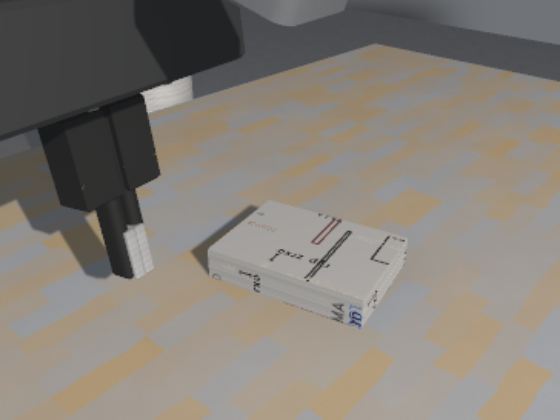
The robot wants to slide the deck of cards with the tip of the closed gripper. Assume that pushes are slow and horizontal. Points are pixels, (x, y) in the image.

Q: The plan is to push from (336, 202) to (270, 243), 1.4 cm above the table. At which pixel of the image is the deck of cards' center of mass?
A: (309, 257)

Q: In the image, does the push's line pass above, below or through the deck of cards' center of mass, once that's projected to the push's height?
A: Above it

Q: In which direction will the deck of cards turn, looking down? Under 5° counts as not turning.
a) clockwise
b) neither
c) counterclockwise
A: c
